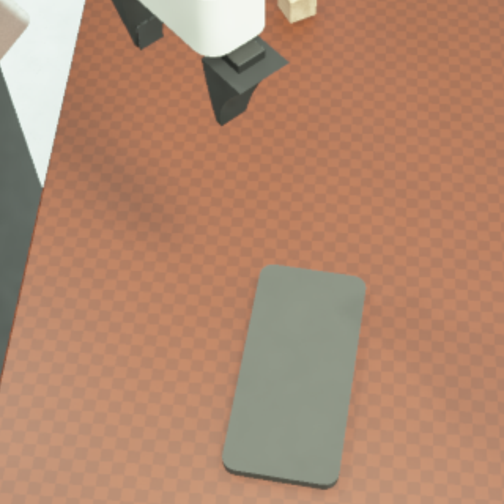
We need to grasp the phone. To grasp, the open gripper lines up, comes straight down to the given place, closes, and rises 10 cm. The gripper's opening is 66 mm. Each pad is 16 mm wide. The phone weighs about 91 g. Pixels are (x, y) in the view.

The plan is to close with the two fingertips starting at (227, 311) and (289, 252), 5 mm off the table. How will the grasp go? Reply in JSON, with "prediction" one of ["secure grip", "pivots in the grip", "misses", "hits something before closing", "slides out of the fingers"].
{"prediction": "slides out of the fingers"}
